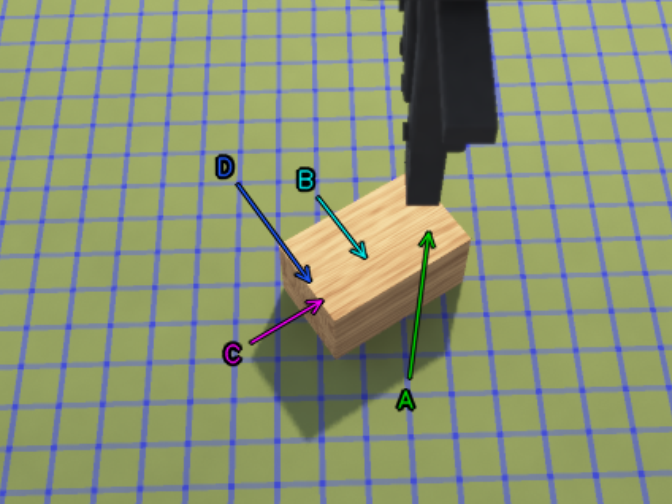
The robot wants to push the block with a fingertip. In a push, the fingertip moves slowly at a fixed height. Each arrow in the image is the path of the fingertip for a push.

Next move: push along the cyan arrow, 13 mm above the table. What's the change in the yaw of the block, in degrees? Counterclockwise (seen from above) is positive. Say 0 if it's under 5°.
0

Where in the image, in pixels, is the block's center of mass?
[374, 264]

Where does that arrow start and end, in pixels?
From [318, 197] to [364, 256]
